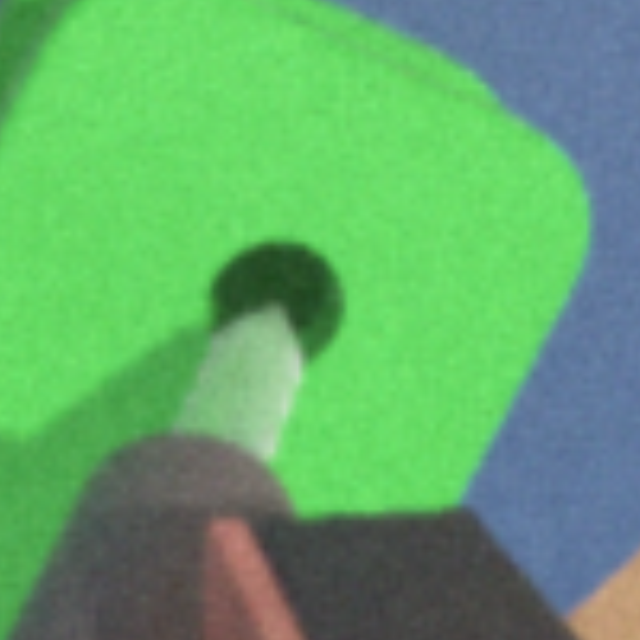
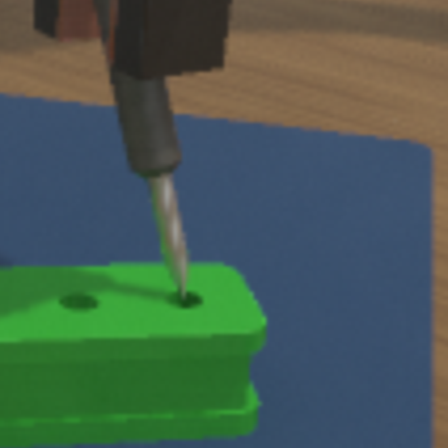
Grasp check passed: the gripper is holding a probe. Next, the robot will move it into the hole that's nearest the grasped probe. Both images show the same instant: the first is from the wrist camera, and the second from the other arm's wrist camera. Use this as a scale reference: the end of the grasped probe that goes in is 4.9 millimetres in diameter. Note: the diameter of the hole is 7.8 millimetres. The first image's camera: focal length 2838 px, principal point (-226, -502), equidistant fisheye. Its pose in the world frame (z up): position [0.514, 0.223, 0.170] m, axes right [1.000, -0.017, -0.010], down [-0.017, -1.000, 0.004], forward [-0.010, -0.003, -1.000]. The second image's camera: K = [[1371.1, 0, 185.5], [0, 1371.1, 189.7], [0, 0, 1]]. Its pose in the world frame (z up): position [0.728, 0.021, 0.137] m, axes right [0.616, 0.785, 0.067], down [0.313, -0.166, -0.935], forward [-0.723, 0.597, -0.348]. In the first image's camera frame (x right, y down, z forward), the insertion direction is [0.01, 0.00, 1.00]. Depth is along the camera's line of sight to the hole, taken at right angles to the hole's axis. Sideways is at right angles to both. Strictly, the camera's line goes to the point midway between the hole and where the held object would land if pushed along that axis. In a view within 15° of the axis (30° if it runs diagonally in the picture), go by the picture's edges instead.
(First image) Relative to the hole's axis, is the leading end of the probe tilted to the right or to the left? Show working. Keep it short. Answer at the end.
Leading end at (275, 310)
30 mm back along its center line: (176, 561)
If it were straight, that would be at (384, 500)
The difference has a component of 212.4 px to the left
At about 22.81 px/mm, that's 212.4 / 22.81 = 9.3 mm
Its rear end leans asin(9.3 / 30) = 18° that way, so its leading end points to the right
Final answer: Right
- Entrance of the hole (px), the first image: (274, 308)
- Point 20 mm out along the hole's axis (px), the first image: (342, 425)
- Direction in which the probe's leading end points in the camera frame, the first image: [0.31, -0.11, 0.95]
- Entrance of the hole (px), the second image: (184, 299)
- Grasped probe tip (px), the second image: (184, 298)
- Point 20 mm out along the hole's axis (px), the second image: (190, 205)
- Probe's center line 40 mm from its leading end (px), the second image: (142, 100)
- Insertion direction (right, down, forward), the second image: [-0.07, 0.94, 0.35]
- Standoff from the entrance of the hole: 0.3 mm
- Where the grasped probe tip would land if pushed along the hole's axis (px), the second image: (183, 299)
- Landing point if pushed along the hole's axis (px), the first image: (274, 308)
